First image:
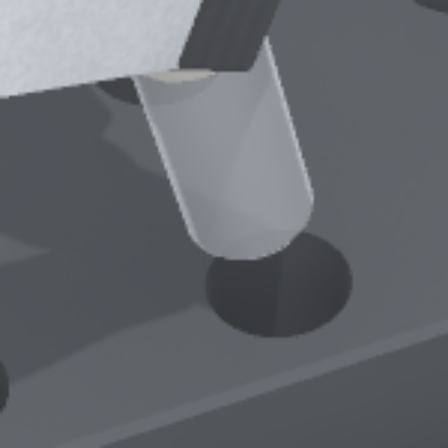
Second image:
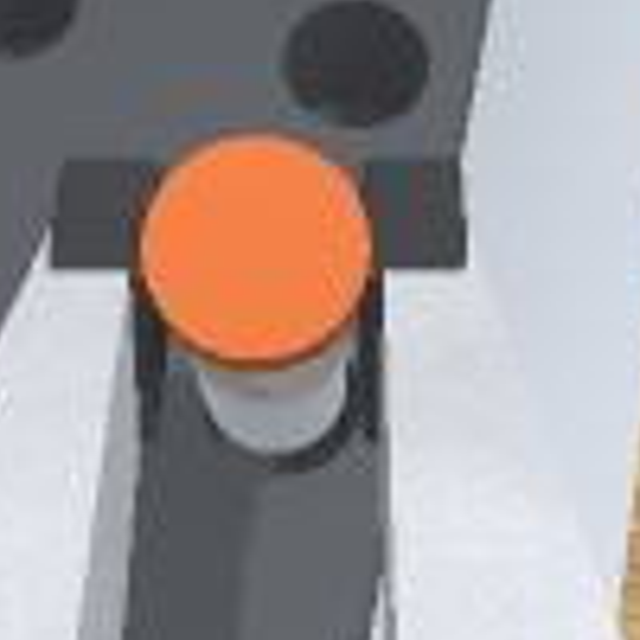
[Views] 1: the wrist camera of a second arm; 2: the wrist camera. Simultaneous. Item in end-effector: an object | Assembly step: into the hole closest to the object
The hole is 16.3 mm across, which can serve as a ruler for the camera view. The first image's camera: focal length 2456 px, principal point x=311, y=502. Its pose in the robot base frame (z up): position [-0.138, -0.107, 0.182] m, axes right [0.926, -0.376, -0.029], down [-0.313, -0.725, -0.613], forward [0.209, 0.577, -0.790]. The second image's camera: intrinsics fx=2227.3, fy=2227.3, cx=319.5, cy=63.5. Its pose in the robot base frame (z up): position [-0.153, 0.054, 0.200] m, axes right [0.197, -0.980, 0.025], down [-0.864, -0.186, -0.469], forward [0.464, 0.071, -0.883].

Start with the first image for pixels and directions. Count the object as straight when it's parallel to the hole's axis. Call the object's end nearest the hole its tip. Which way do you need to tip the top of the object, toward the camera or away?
away

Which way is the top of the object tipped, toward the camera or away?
toward

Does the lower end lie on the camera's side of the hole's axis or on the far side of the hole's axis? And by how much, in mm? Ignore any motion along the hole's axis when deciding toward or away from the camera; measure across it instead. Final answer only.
0.5 mm to the camera's side

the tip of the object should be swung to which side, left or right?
left

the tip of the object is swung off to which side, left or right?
right
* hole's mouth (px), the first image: x=278, y=282
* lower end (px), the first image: x=251, y=214
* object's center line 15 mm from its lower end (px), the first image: x=220, y=119
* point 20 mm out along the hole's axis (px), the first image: x=271, y=150
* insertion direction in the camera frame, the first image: [0.03, 0.61, 0.79]
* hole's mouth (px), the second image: x=282, y=398
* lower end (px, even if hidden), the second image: x=275, y=382
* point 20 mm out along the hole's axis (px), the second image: x=284, y=327
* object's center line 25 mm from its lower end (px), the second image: x=268, y=332
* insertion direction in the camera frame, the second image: [-0.02, 0.47, 0.88]
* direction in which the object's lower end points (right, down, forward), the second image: [0.01, 0.31, 0.95]
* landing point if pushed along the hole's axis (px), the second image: x=274, y=421
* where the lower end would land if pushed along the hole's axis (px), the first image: x=256, y=287
